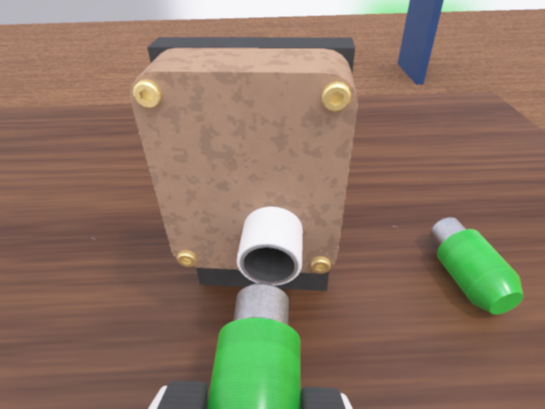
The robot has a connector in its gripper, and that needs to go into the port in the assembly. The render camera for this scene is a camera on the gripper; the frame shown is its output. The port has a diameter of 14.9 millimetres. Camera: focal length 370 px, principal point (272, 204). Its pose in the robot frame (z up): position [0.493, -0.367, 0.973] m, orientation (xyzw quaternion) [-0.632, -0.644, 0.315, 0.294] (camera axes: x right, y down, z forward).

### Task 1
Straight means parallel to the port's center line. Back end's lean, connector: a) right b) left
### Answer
a

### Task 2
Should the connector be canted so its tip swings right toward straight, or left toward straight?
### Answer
Right

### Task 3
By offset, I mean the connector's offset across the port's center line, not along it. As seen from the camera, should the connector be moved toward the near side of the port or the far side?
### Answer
near

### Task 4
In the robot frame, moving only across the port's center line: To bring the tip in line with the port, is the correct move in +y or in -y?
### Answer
+y

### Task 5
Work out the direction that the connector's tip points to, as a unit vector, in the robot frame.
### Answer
[-1.00, 0.02, 0.05]

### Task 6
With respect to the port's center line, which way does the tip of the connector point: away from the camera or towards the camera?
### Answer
Towards

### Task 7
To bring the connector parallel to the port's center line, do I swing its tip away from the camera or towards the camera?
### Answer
Away
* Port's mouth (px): (268, 265)
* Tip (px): (263, 293)
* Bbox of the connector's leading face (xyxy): [245, 282, 281, 303]
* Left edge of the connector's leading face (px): (245, 292)
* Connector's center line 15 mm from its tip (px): (259, 343)
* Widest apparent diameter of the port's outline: 52 px
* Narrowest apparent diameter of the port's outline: 34 px
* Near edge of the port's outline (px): (271, 247)
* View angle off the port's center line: 49°
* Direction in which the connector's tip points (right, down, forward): [0.05, -0.67, 0.74]
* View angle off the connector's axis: 55°
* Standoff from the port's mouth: 6.3 mm
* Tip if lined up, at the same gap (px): (266, 282)
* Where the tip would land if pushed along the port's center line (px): (265, 276)
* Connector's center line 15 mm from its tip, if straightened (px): (257, 342)
